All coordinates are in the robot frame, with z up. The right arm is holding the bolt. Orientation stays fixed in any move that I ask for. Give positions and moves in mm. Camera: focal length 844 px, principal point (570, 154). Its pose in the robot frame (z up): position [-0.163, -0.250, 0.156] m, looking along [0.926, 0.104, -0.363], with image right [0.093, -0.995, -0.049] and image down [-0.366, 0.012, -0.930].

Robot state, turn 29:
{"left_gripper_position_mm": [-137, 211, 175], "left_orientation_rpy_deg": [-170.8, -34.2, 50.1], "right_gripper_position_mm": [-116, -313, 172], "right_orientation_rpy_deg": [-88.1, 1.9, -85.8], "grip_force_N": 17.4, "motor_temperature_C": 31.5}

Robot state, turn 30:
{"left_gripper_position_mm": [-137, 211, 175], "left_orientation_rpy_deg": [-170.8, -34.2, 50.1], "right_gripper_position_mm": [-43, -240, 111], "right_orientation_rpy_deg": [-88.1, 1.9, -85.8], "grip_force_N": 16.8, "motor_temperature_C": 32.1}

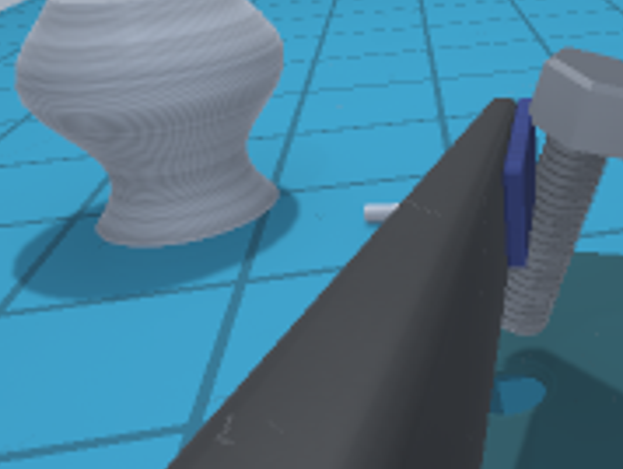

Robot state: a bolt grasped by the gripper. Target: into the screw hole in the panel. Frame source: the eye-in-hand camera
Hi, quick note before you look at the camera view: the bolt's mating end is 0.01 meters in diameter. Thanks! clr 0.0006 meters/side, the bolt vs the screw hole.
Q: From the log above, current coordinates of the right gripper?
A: [-43, -240, 111]

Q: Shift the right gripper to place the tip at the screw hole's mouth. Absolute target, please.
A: [-52, -240, 104]
